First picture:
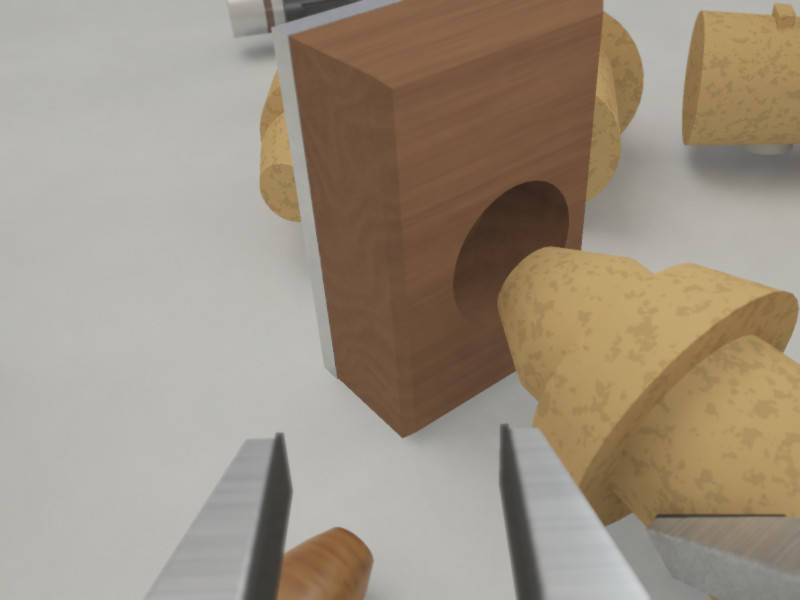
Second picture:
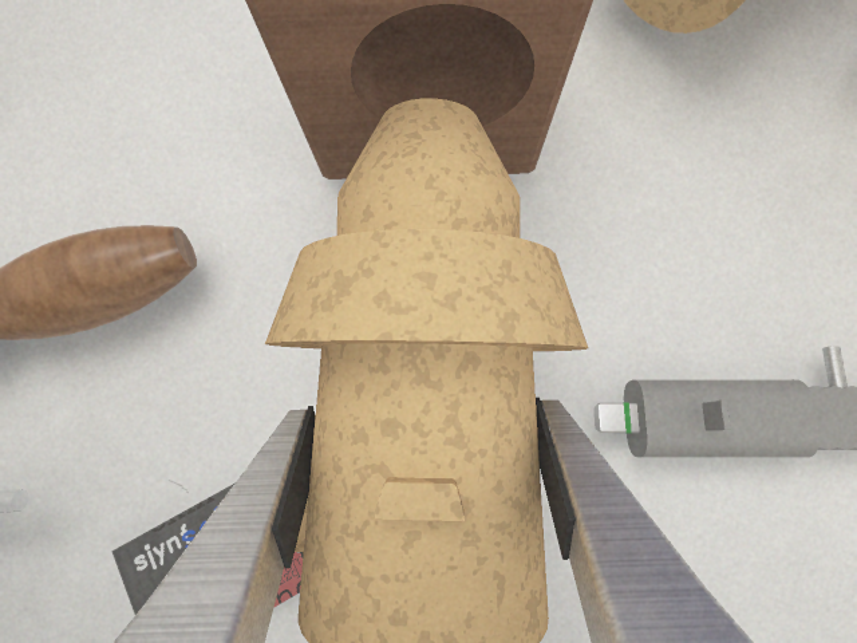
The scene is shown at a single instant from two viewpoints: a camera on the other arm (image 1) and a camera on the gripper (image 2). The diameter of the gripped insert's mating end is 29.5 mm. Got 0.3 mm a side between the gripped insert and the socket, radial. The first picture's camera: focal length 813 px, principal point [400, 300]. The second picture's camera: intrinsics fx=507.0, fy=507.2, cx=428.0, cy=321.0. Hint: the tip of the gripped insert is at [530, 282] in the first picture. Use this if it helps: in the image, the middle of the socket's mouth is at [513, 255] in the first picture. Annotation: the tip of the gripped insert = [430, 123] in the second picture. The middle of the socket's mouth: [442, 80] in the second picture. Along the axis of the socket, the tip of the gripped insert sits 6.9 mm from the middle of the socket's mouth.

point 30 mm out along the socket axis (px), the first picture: [639, 331]
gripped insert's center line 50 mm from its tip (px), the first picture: [753, 474]
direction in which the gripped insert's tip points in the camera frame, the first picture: [-0.58, -0.59, 0.57]
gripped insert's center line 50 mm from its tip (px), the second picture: [425, 428]
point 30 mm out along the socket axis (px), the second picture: [447, 249]
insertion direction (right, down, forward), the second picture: [-0.02, -0.97, 0.24]
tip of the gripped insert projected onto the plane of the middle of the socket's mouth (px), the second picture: [429, 87]
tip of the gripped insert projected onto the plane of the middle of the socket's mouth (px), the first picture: [504, 266]
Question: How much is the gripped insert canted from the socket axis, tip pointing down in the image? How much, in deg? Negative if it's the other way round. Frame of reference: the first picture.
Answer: -8
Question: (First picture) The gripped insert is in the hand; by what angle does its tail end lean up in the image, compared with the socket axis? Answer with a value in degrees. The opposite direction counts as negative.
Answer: -8
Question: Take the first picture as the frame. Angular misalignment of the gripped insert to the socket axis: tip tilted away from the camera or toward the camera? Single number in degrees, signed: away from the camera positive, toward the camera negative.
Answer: -5
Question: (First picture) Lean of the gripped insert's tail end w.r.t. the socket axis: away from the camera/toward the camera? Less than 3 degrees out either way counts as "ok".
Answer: away
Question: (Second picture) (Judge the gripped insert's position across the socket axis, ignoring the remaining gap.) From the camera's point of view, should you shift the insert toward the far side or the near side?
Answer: The near side
